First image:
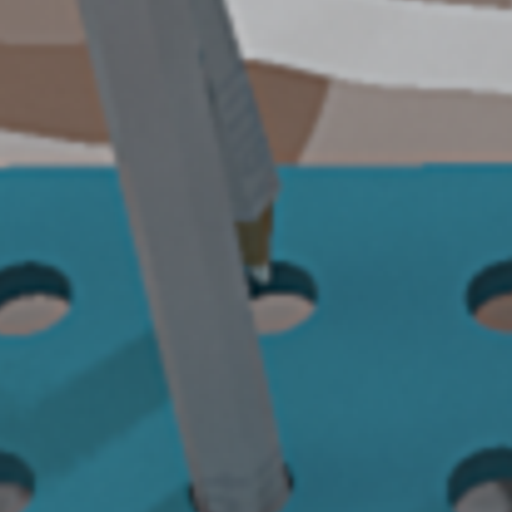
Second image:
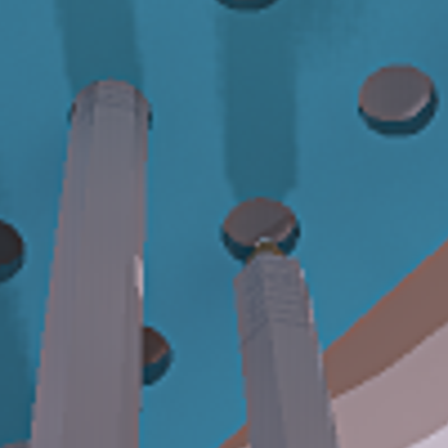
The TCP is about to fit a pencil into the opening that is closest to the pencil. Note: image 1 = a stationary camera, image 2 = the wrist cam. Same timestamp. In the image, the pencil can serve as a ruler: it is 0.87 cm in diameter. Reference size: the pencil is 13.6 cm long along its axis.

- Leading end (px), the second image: (264, 240)
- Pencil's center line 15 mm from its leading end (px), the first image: (231, 178)

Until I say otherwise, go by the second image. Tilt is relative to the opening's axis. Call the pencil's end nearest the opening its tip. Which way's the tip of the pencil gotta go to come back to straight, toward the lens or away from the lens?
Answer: Toward

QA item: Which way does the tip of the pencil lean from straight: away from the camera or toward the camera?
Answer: The tip leans 4° away from the camera.
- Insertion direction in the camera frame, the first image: [-0.01, 0.66, 0.75]
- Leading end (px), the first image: (263, 280)
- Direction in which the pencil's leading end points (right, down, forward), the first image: [0.05, 0.63, 0.78]
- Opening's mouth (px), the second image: (260, 232)
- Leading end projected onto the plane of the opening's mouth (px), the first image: (266, 295)

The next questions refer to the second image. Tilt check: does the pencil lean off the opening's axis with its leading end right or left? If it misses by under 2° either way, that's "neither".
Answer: neither

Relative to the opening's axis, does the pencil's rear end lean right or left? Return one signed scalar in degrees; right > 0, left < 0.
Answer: 1
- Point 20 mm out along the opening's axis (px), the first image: (239, 154)
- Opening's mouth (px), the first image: (268, 296)
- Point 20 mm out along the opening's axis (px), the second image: (269, 312)
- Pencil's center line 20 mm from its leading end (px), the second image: (274, 310)
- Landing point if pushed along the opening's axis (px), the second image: (263, 232)
